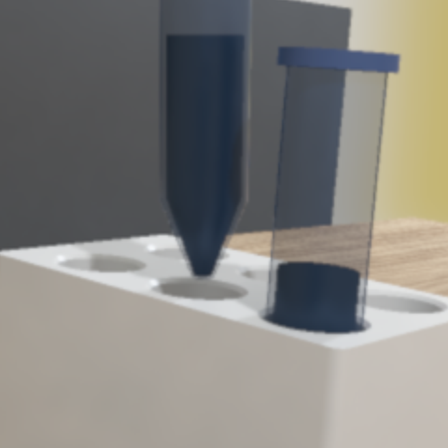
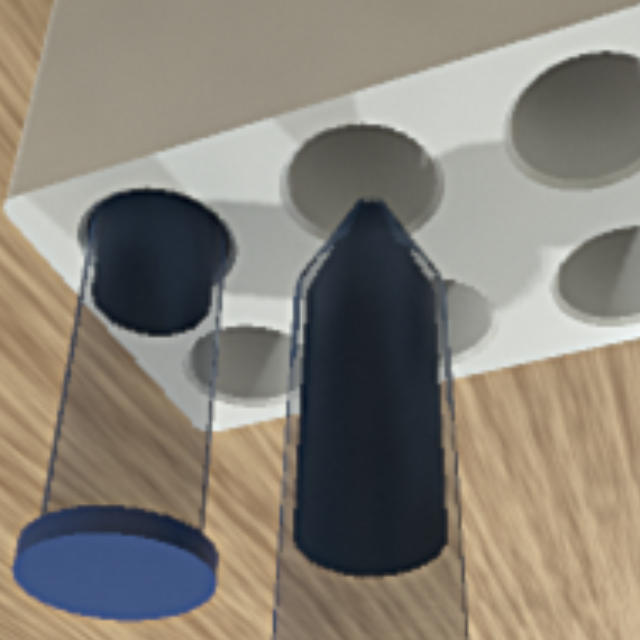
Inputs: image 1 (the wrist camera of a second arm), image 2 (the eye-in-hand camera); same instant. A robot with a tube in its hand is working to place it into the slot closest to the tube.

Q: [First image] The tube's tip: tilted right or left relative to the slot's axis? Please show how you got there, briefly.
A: Tip at x=202, y=277
50 mm back along its center line: x=204, y=125
If it were straight, that would be at x=214, y=124
The difference has a component of 10.1 px left
At about 3.13 px/mm, that's 10.1 / 3.13 = 3.2 mm
Its tail end leans asin(3.2 / 50) = 4° that way, so its tip points right
=> Right
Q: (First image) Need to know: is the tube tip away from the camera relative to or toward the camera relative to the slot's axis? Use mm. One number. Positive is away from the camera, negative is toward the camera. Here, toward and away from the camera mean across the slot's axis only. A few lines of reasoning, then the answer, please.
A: The first image: tip at x=202, y=277, slot at x=196, y=288
The second image: tip at x=370, y=210, slot at x=362, y=189
Let g be the gap along the axis, d the offset away from the first image's camera, and s the offset to the right in the first image
s ≈ 1.6 mm
In the first image it looks 3.8 mm out along the axis: 0.98 g + 0.21 d = 3.8
In the second image it looks 1.6 mm across the axis (right is positive): 0.86 d - 0.51 s = 1.6
Solving: g = 3.3 mm, d = 2.8 mm
=> 2.8
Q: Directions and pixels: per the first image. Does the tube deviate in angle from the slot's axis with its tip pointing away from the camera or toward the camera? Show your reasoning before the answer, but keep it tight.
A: If it were straight, the tube would be seen about 79° from end-on
It's seen about 75° from end-on
Its tail end leans 79 - 75 = 4° toward the camera, so its tip points away from the camera
=> Away
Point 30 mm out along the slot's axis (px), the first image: x=203, y=197
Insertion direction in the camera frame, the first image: [-0.07, 0.99, 0.13]
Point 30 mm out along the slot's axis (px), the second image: x=364, y=302
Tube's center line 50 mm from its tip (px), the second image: x=370, y=399
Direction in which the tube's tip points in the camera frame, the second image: [0.00, -0.79, 0.62]
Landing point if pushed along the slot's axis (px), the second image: x=370, y=199
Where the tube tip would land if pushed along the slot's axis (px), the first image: x=201, y=286
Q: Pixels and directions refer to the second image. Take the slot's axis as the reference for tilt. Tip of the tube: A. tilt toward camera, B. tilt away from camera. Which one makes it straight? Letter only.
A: A
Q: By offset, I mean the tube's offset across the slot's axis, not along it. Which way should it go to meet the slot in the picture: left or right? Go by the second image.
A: Left
